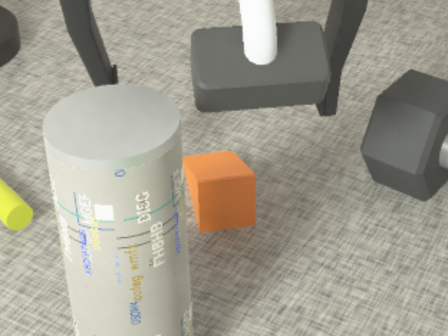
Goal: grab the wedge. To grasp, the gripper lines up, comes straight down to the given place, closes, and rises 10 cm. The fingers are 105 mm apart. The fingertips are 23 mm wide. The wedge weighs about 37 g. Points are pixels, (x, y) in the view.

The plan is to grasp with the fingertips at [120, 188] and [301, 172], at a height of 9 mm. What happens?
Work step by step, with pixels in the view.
Way in: clear.
The fingers overlap it by 17 mm from their tips.
Width at the pads: 31 mm
Once gripped, the pads press on it head-on.
Weight: about 37 g
Center of mass: [219, 185], 8 mm horizontally from the middle of where it's gripped
The pads can hold that.
Answer: It's held firmly, and lifts cleanly.
